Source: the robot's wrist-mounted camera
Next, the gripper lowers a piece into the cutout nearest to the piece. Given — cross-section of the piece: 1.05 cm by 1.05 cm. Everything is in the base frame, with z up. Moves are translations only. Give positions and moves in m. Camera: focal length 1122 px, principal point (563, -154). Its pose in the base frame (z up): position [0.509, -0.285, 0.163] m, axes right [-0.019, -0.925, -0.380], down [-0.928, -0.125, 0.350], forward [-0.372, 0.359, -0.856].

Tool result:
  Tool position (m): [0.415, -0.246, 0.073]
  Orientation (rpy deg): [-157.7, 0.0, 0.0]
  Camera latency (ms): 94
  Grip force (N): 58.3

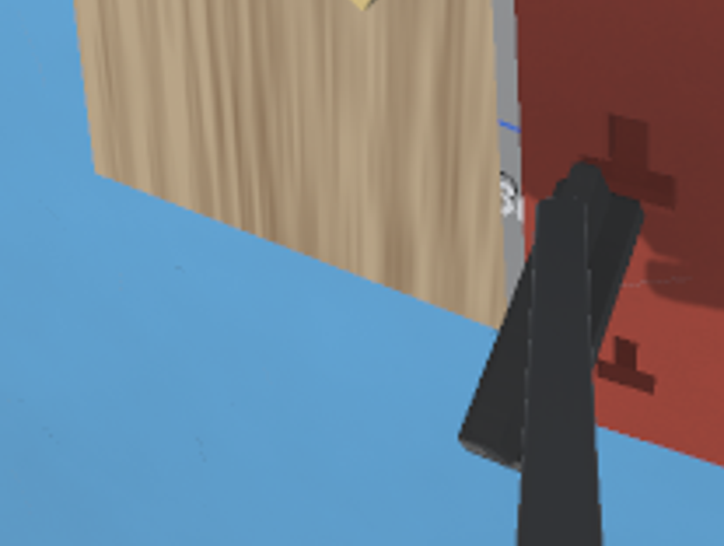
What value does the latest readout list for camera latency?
94 ms
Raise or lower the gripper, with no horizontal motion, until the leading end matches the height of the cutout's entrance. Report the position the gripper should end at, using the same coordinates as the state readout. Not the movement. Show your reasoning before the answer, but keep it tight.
Now at [0.415, -0.246, 0.073]
Move by [0.000, 0.000, -0.007]
x: 0.415 + 0.000 = 0.415
y: -0.246 + 0.000 = -0.246
z: 0.073 - 0.007 = 0.066
=> [0.415, -0.246, 0.066]
